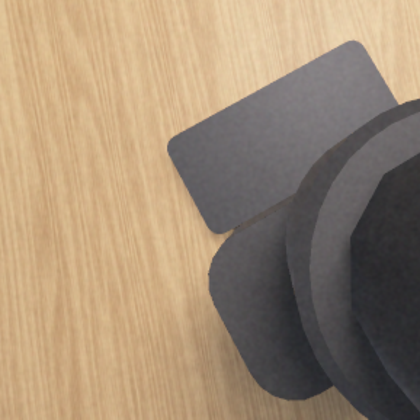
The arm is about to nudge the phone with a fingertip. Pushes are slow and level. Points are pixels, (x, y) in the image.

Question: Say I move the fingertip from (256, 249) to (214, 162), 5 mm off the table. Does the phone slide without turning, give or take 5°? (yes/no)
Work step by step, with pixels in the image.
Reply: In the image, it goes mostly up.
The center of mass is at (287, 135).
The push's line passes left of the center of mass.
Pushing up, left of the center of mass, turns it clockwise.
Answer: no
